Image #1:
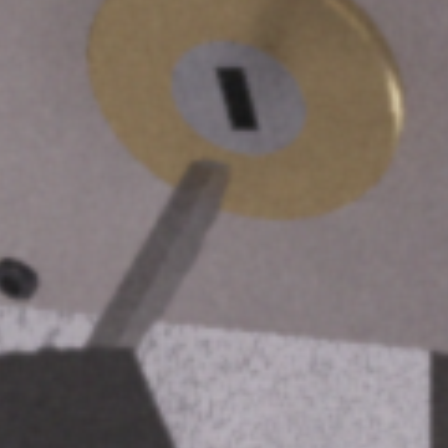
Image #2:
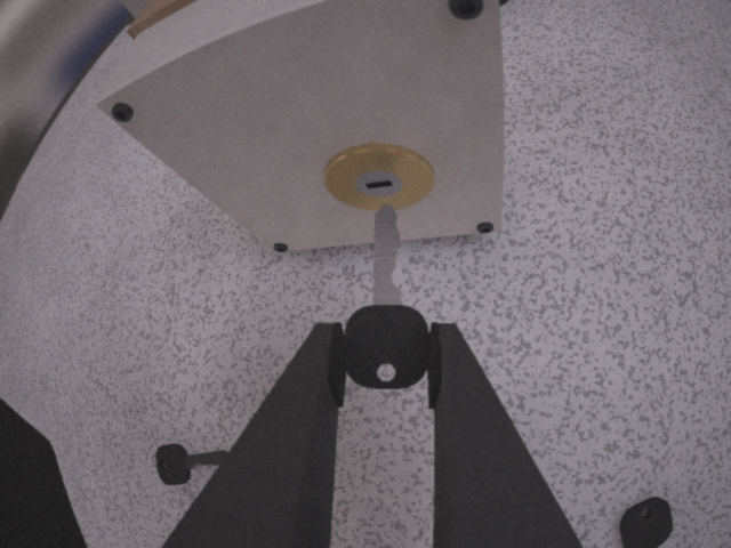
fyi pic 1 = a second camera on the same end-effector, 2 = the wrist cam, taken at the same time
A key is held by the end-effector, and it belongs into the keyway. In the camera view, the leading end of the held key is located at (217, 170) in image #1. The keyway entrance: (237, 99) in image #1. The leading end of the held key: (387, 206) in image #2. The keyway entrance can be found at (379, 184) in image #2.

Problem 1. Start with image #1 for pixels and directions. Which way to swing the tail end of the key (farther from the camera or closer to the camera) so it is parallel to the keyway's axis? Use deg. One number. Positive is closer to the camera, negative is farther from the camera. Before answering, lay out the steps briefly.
If it were straight, the key would be seen about 46° from end-on
It's seen about 47° from end-on
Its tail end leans 47 - 46 = 1° farther from the camera, so its tip points closer to the camera
=> 1
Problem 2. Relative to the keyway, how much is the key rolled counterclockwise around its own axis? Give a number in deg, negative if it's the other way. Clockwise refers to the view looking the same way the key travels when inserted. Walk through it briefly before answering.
Across its tip, its midline runs from (204, 167) to (229, 173)
Matched to the keyway, that would run from (205, 169) to (228, 170)
So it's rolled about 12° clockwise
=> -12
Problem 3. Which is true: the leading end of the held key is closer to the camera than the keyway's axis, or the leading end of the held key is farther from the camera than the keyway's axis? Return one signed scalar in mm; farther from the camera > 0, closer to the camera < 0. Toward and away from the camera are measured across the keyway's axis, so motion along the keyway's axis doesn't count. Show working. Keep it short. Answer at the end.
Image #1: tip at (217, 170), keyway at (237, 99)
Image #2: tip at (387, 206), keyway at (379, 184)
Let g be the gap along the axis, d the offset away from image #1's camera, and s the offset to the right in image #1
s ≈ 1.1 mm
In image #1 it looks 6.1 mm out along the axis: 0.67 g + 0.74 d - 0.01 s = 6.1
In image #2 it looks 2.3 mm across the axis (right is positive): 0.96 d + 0.29 s = 2.3
Solving: g = 6.8 mm, d = 2.1 mm
=> 2.1
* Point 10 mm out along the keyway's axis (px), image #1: (200, 173)
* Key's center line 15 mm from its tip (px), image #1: (147, 295)
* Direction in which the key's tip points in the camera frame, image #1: [0.48, -0.68, 0.55]
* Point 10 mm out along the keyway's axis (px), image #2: (378, 218)
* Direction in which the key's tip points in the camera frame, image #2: [0.02, -0.95, 0.30]
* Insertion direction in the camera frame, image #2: [0.03, -0.94, 0.34]
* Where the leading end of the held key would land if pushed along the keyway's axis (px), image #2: (387, 183)
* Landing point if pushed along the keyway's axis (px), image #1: (241, 120)
